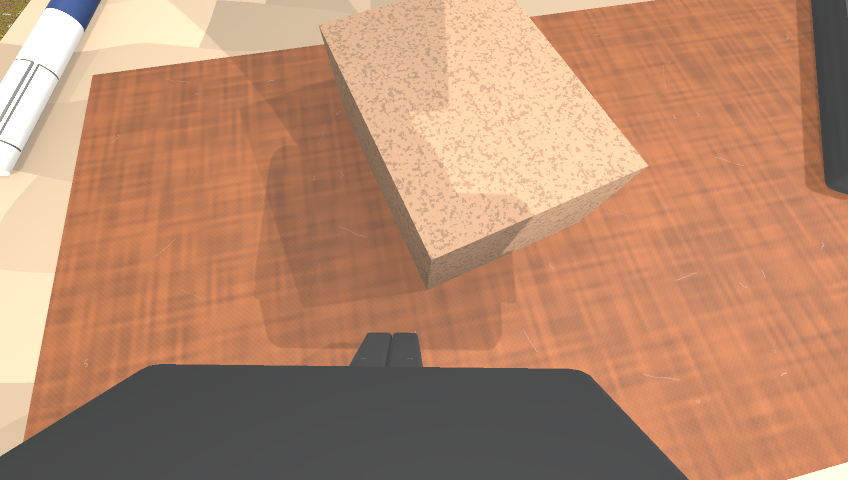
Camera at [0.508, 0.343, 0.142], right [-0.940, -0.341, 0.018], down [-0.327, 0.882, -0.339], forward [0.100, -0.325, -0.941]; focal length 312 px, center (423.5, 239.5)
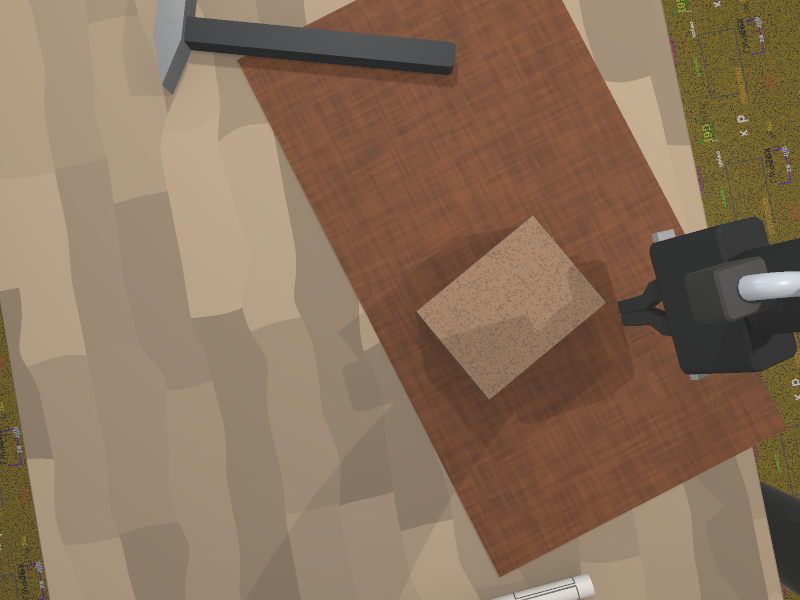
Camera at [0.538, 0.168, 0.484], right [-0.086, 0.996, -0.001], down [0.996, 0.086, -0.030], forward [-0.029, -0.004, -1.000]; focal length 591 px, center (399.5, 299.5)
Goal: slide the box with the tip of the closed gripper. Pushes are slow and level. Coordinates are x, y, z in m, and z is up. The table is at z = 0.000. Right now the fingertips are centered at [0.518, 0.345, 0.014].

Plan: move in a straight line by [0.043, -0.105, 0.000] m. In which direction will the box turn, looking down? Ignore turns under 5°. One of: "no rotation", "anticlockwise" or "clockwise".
clockwise

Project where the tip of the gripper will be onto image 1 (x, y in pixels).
[390, 112]

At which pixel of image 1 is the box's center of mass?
[460, 132]

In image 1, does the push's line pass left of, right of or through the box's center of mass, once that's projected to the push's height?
Left of it
